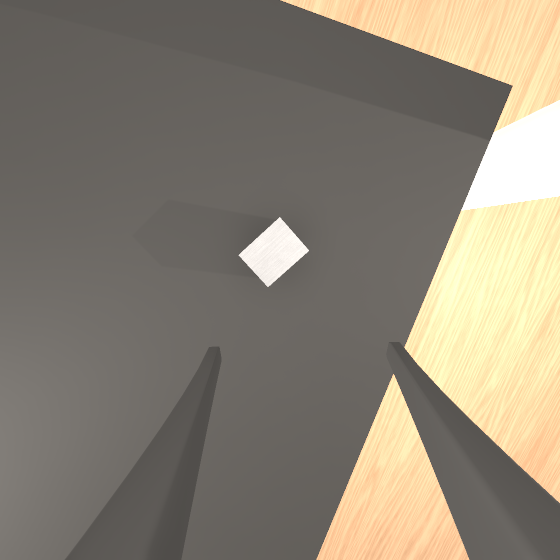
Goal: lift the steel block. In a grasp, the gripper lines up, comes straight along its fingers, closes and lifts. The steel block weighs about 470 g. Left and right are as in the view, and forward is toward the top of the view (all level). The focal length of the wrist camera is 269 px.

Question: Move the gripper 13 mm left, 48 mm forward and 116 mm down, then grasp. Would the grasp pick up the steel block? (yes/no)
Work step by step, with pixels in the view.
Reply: Open fingertips: [232, 246] and [324, 243]
Their height above the table: 10 mm
Way in: clear.
The fingers overlap it by 35 mm from their tips.
Width at the pads: 54 mm
Once gripped, the pads press on it head-on.
Weight: about 470 g
Center of mass: [274, 251]
The pads can hold that.
Answer: yes

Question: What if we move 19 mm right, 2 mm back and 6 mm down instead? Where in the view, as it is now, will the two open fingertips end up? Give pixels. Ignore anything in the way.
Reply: [259, 352] and [418, 348]

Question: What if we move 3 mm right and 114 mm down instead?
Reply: [251, 299] and [341, 297]

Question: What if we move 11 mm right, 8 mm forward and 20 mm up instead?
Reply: [235, 354] and [432, 349]

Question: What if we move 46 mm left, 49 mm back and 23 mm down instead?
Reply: [155, 412] and [291, 409]

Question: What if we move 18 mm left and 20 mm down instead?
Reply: [196, 338] and [341, 334]

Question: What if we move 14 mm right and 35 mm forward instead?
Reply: [247, 283] and [421, 279]

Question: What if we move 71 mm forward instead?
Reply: [215, 203] and [397, 198]
